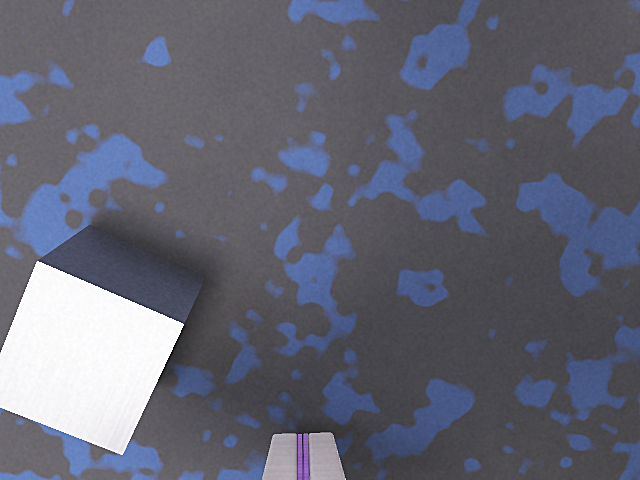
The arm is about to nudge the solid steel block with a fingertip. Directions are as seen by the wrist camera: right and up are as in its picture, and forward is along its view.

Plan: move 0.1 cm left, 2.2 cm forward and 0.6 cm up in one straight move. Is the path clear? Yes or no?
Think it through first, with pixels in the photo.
Path of the gripper's tip: (303, 457) to (302, 401)
Height above the table: 0.7 cm to -1.5 cm
After 0.7 cm, a finger hits the table at (304, 414).
Answer: No

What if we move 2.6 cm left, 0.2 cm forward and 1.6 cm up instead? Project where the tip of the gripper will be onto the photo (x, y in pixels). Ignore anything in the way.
(178, 375)
